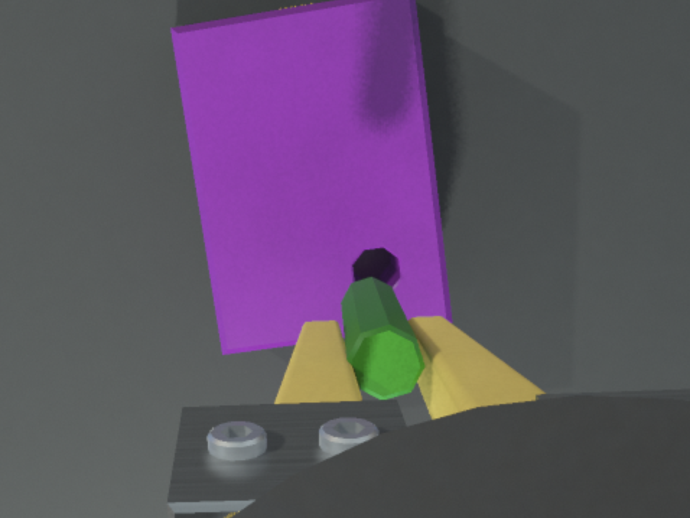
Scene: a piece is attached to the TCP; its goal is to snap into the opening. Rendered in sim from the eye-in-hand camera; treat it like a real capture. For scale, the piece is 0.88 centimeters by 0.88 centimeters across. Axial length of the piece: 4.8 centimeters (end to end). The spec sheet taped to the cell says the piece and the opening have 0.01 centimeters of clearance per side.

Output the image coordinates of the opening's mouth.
(376, 271)
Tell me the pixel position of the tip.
(369, 304)
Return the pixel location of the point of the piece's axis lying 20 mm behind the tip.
(374, 324)
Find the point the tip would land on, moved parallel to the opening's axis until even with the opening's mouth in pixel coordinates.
(353, 271)
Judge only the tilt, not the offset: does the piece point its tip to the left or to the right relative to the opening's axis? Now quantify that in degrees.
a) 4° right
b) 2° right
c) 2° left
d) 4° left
a
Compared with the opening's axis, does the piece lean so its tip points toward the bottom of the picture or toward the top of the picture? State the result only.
down
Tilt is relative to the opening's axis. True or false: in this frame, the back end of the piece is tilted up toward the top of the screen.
True
